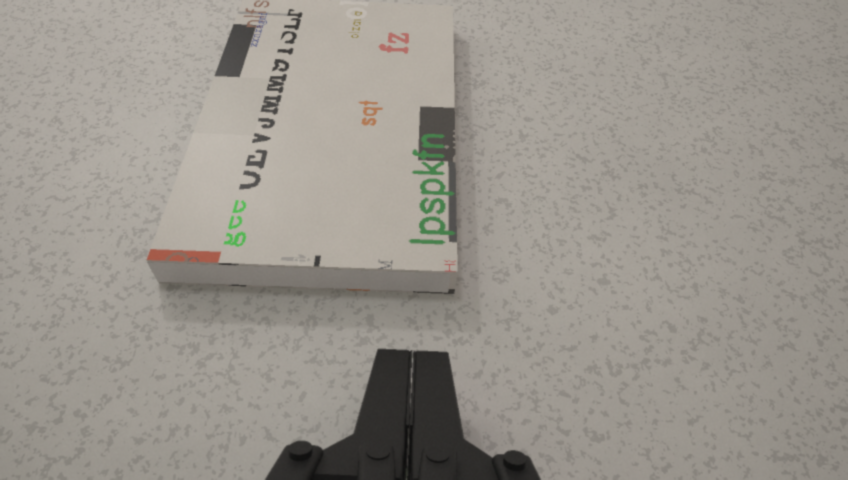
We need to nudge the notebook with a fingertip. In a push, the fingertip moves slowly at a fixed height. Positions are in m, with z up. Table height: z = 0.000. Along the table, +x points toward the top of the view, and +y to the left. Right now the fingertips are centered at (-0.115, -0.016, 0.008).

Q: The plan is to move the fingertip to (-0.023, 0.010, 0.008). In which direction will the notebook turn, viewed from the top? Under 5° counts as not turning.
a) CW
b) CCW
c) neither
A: c

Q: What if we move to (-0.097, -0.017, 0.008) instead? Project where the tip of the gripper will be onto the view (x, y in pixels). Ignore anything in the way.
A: (413, 320)
